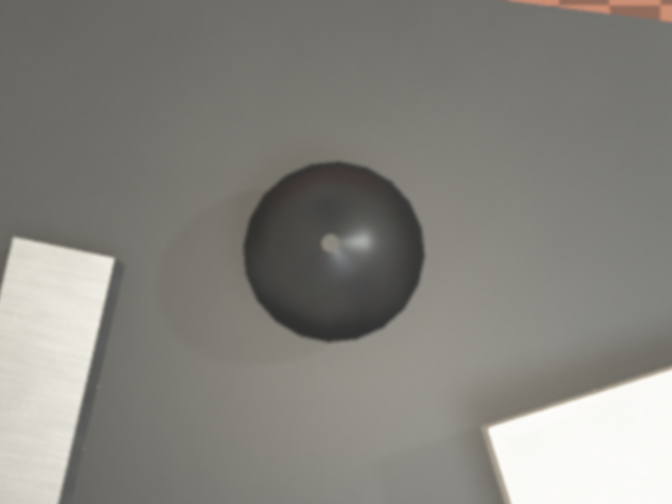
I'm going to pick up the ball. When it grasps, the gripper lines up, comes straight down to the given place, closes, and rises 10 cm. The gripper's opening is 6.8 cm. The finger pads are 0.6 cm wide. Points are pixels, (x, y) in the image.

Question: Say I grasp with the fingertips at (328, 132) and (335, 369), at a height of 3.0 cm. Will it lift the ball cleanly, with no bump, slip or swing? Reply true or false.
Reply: true
